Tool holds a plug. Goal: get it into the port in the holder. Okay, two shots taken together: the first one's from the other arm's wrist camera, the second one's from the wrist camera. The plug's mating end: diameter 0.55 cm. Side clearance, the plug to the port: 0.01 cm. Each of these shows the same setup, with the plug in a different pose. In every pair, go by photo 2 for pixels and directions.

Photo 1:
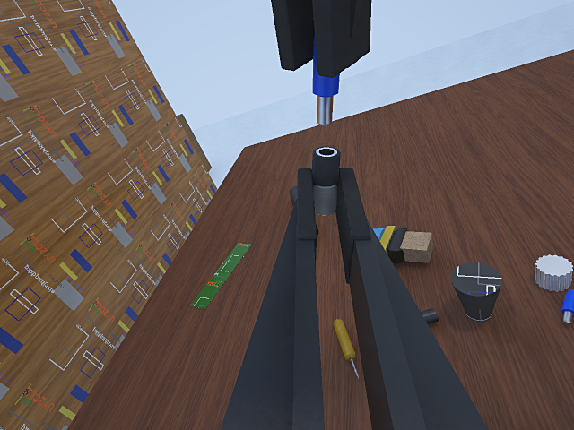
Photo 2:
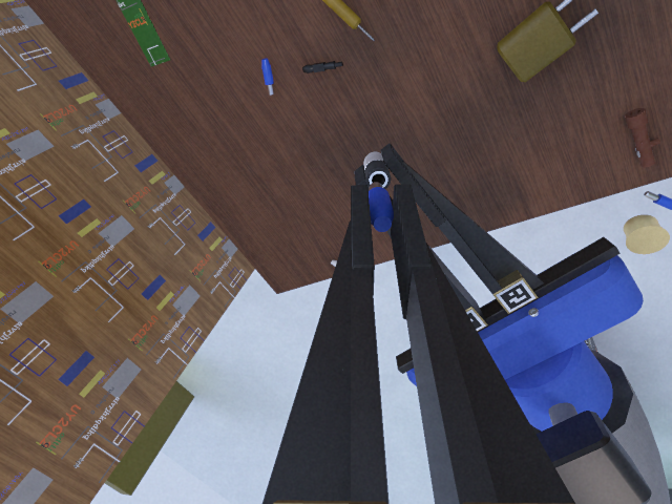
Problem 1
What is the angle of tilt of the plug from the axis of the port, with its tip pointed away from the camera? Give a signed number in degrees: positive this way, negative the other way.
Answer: 0.0
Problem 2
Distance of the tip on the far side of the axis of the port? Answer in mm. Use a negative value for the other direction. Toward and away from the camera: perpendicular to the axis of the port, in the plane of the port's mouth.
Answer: -0.6
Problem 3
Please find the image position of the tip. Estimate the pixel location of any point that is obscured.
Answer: (375, 188)
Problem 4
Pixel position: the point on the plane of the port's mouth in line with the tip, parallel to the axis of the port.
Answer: (374, 179)

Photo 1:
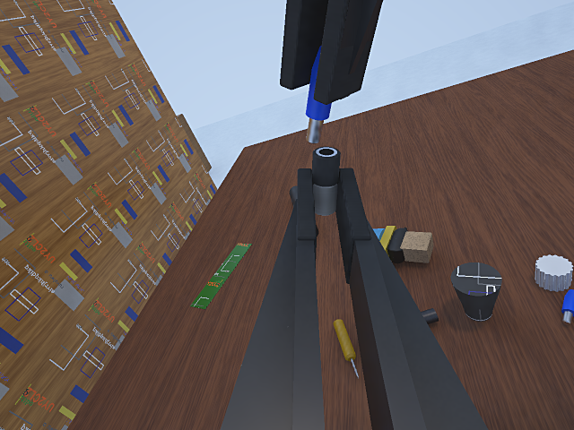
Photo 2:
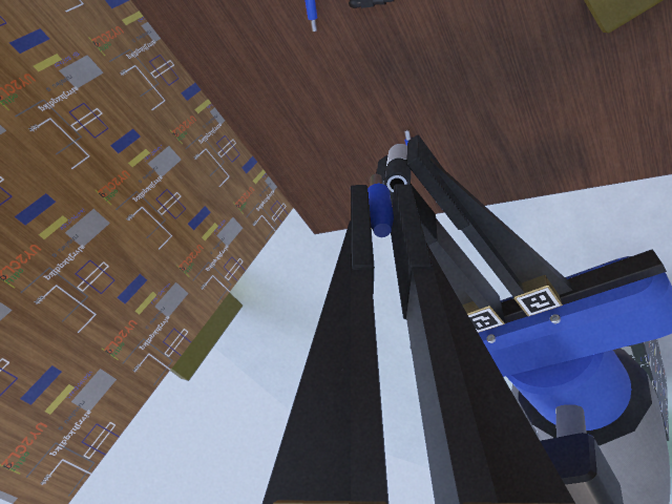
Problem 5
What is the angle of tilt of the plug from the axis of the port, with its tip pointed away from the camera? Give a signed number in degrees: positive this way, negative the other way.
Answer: 1.4
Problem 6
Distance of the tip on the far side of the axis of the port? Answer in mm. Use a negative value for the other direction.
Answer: -1.8
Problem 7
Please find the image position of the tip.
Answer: (376, 179)
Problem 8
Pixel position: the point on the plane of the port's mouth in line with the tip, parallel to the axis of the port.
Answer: (376, 177)

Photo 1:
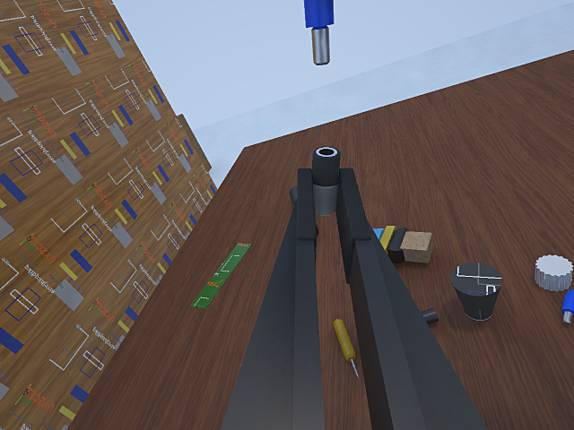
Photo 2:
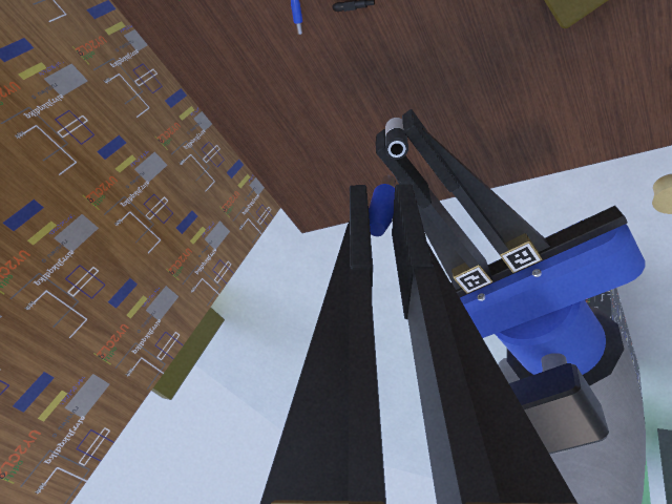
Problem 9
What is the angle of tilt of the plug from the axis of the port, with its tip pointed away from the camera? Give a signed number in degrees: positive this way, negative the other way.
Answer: 0.9
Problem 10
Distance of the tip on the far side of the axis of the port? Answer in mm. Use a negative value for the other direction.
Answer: -0.6
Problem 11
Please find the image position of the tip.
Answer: (388, 180)
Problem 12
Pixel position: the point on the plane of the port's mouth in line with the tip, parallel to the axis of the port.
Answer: (388, 148)
